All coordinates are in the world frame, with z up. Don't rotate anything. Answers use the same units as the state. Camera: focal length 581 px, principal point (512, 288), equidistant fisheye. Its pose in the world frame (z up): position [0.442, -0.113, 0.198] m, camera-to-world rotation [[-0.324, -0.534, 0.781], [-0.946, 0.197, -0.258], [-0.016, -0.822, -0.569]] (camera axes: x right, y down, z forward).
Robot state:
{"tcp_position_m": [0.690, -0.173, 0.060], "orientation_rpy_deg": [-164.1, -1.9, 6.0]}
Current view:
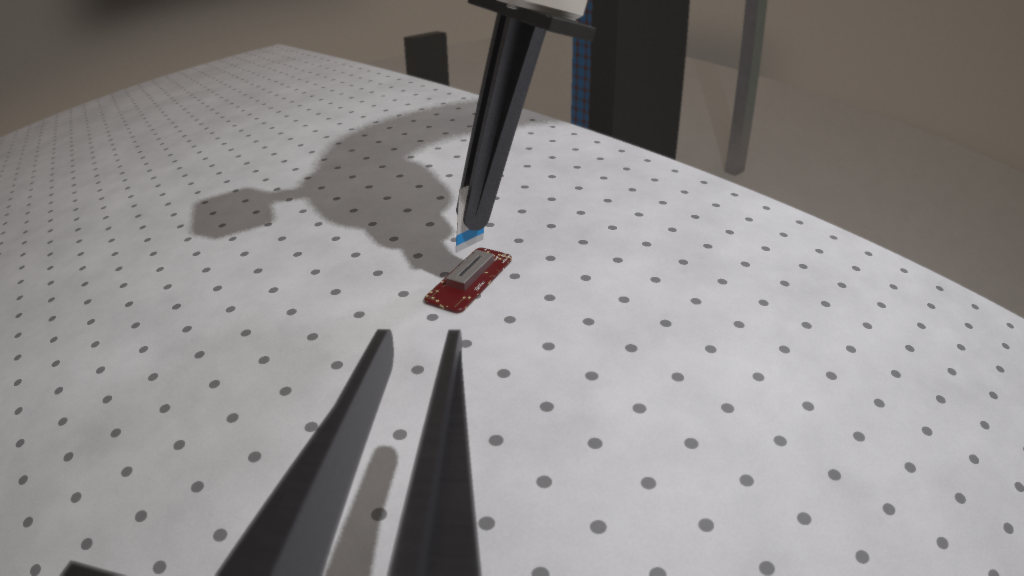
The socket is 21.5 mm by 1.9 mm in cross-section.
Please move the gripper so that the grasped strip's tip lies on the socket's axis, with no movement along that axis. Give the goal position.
[0.688, -0.172, 0.060]
